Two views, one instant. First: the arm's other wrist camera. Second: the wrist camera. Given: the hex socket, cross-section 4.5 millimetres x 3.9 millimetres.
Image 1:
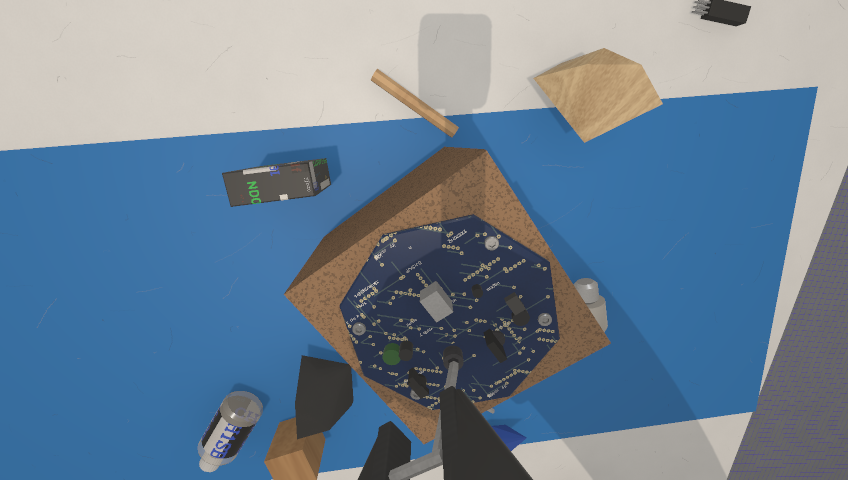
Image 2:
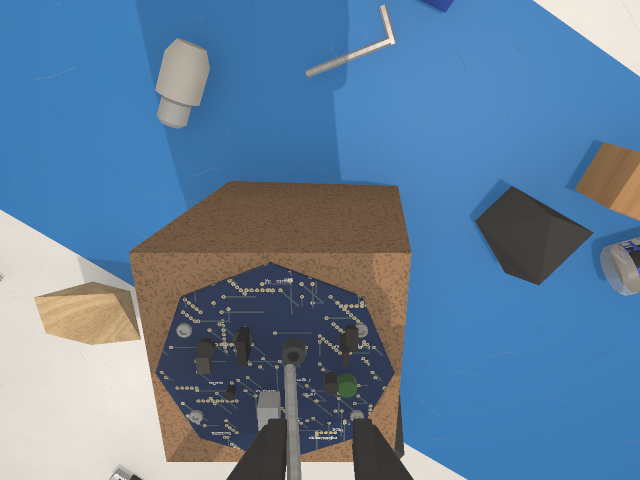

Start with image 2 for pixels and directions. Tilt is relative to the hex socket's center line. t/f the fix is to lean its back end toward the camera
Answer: true

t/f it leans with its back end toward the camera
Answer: false

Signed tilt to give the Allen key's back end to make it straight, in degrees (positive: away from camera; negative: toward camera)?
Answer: -8.4°

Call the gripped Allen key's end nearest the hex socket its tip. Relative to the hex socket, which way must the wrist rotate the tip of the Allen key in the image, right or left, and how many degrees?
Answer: Right, 6.3 degrees

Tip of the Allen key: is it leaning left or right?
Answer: Left.

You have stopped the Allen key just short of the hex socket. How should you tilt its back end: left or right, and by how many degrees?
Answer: Left, 6.3°

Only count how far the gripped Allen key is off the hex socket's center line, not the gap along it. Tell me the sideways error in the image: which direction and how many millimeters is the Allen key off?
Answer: Left, 1 mm

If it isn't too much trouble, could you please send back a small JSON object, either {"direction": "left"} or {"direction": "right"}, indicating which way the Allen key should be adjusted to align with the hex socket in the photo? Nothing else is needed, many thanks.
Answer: {"direction": "right"}

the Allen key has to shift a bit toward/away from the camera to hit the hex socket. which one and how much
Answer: toward, 2 mm

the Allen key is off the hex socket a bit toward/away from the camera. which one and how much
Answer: away, 2 mm

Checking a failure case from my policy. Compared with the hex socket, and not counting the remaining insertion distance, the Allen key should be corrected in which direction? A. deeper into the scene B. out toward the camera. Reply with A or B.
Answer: B
